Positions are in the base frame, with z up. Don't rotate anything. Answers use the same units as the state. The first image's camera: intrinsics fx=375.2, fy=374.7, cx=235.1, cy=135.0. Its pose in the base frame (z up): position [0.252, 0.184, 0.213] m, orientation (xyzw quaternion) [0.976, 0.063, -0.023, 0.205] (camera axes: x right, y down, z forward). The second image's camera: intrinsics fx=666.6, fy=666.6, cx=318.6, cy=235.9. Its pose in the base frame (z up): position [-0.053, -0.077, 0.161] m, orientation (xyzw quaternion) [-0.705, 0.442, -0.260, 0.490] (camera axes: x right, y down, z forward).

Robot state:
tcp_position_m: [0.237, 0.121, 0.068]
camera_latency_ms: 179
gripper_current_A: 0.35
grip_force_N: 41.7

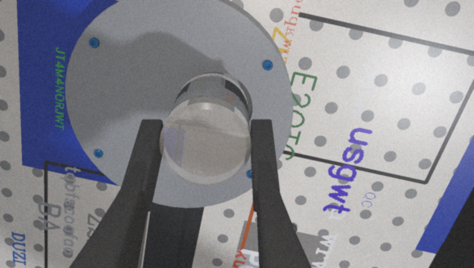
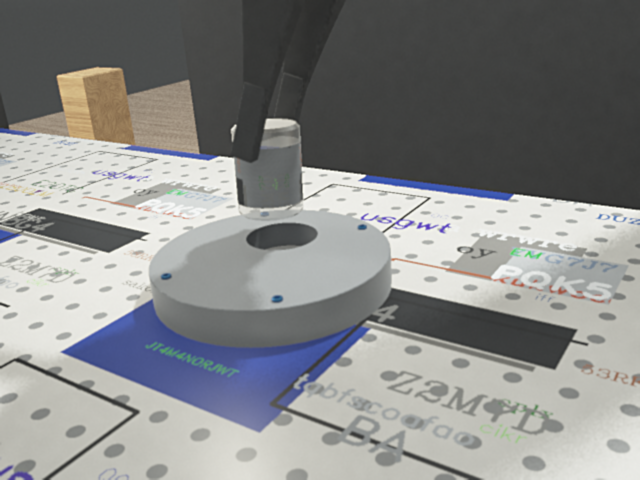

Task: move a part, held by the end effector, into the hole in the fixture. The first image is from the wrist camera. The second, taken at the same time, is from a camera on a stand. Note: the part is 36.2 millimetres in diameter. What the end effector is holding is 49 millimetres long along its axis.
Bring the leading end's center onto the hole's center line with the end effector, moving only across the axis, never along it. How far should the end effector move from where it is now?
[0.001, -0.005, 0.000]
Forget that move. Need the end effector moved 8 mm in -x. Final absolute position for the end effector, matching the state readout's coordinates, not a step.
[0.229, 0.121, 0.068]
